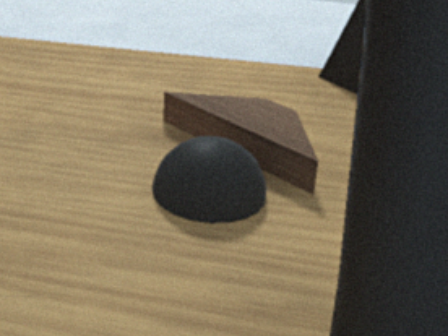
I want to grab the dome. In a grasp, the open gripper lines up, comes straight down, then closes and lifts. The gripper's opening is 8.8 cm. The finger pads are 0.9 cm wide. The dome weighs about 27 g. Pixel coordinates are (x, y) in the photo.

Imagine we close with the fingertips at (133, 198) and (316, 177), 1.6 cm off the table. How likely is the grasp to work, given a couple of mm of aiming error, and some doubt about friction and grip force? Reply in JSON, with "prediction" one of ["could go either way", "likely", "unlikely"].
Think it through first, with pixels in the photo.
Way in: clear.
The fingers overlap it by 0.6 cm from their tips.
They meet a corner or a slope.
That's too steep for friction to hold.
Answer: {"prediction": "unlikely"}
